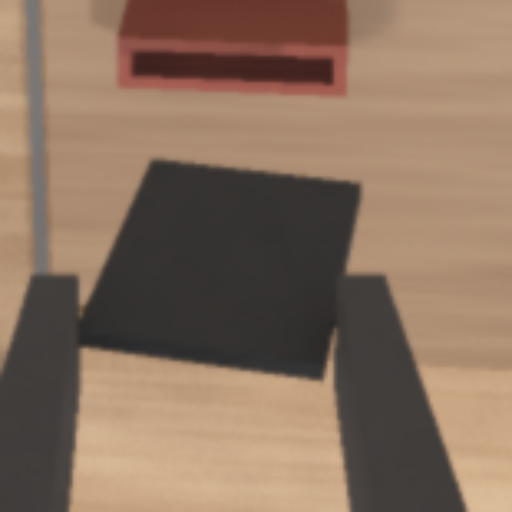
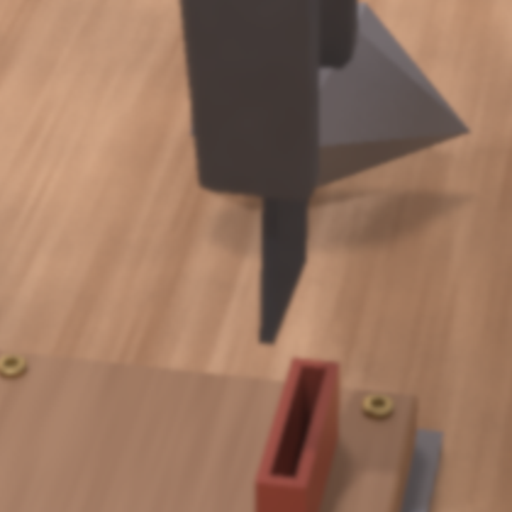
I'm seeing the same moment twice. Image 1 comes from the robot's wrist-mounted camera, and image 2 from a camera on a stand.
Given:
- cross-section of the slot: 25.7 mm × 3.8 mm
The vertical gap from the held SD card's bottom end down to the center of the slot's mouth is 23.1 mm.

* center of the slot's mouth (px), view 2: [298, 420]
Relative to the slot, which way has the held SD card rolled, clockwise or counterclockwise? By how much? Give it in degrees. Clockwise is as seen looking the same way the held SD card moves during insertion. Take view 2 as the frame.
0.1 deg clockwise
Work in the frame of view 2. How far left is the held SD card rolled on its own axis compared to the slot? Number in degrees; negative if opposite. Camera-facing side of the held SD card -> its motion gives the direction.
+0.1
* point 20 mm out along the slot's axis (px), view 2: [299, 304]
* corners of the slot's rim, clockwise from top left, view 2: [301, 364], [327, 367], [295, 478], [268, 475]
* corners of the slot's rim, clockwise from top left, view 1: [130, 49], [334, 58], [333, 84], [130, 76]
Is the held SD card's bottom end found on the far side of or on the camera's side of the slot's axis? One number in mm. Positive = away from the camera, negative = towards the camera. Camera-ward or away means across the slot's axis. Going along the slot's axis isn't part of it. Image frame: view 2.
-3.8
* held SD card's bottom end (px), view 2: [283, 302]
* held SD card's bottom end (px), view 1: [255, 177]
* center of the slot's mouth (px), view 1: [231, 67]
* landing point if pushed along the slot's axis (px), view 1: [263, 78]
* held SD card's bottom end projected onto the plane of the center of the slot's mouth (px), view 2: [283, 436]
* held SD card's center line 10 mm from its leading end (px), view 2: [285, 235]
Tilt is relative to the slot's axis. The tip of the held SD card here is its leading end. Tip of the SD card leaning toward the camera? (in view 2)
Yes
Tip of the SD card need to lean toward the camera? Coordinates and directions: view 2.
No
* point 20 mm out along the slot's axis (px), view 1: [221, 150]
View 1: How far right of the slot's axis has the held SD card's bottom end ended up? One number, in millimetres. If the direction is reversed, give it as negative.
+4.2
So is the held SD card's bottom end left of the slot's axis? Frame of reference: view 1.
no
